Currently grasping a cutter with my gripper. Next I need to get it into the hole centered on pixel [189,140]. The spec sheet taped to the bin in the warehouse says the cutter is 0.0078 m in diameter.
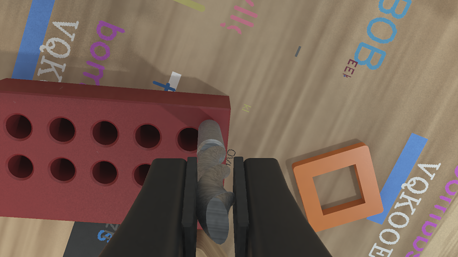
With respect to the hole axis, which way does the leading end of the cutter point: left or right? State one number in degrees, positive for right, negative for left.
-1

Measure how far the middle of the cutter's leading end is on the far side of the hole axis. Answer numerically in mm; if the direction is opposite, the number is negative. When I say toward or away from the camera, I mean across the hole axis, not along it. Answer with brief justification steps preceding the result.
Leading end at (209, 130), hole at (189, 140)
Gap along the axis ≈ 2.3 mm
Pushed straight in, it lands at (209, 128)
Its miss has a component of 14.3 px closer to the camera
Scale that way ≈ 2.62 px/mm
Offset = 14.3 / 2.62 = 5.5 mm
So: -5.5

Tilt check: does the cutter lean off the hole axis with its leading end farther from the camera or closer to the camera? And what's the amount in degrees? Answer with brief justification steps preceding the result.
Leading end at (209, 130)
50 mm back along its center line: (212, 162)
If it were straight, that would be at (206, 184)
The difference has a component of 22.6 px closer to the camera
At about 3.78 px/mm, that's 22.6 / 3.78 = 6.0 mm
Its rear end leans asin(6.0 / 50) = 7° that way, so its leading end points farther from the camera
So: 7° farther

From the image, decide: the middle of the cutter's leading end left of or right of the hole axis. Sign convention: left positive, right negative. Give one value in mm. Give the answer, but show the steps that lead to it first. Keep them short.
Leading end at (209, 130), hole at (189, 140)
Gap along the axis ≈ 2.3 mm
Pushed straight in, it lands at (209, 128)
Its miss has a component of 18.0 px right
Scale that way ≈ 2.75 px/mm
Offset = 18.0 / 2.75 = 6.5 mm
So: -6.5

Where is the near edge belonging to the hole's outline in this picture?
(191, 128)

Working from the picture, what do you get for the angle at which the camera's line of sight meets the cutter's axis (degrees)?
9

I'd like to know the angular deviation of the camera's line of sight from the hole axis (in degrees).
17

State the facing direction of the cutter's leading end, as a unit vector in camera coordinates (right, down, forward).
[-0.06, -0.16, 0.99]

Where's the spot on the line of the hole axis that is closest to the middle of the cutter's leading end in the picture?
(189, 142)

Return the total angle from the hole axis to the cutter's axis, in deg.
7
